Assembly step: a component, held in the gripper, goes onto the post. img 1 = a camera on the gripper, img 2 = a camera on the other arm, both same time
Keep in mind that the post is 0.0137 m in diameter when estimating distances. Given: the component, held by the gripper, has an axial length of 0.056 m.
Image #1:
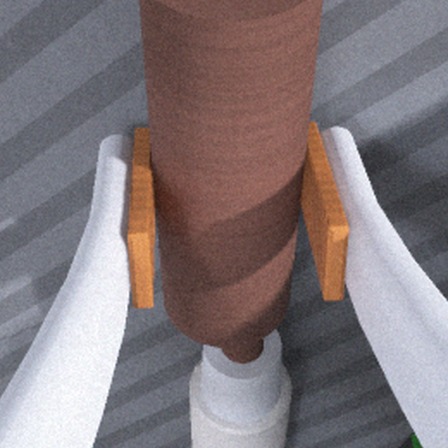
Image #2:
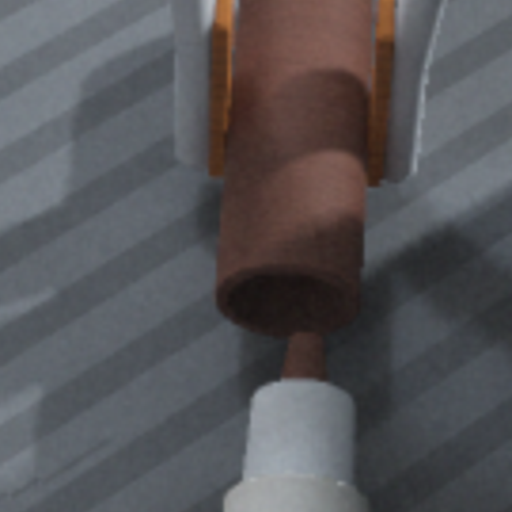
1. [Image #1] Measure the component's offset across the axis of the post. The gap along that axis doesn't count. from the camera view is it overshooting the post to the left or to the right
to the left
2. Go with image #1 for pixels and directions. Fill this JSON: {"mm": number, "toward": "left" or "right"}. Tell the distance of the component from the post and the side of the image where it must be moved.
{"mm": 2.7, "toward": "right"}
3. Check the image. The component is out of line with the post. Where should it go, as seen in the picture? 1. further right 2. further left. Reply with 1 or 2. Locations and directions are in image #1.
1
